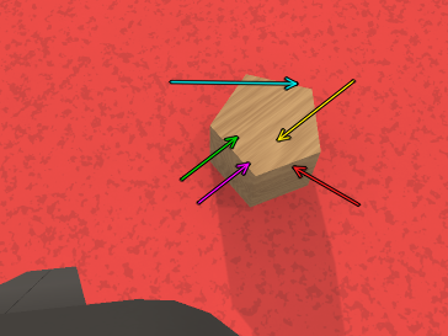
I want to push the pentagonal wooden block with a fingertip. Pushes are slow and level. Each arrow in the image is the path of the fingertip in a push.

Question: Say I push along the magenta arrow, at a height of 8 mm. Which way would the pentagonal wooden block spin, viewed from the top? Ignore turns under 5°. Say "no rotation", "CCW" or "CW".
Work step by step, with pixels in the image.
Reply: The push goes from [198, 202] to [248, 164].
In the image, it goes mostly right.
The center of mass is at [265, 141]. Projected to the push's height, it's at [263, 152].
The push's line passes through the center of mass.
Pushing right, through the center of mass, slides it with almost no turn.
Answer: no rotation
